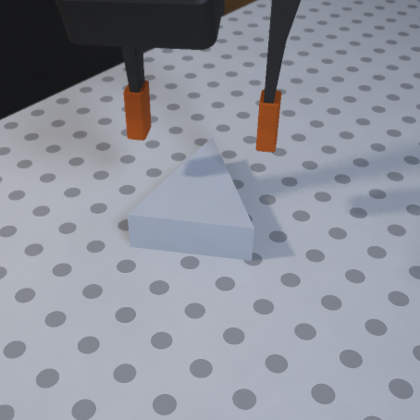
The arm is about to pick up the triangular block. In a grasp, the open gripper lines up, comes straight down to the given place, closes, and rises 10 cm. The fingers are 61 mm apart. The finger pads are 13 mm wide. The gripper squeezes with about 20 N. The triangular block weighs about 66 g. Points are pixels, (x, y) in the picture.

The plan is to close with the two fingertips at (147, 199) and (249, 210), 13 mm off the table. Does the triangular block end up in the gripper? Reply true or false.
true
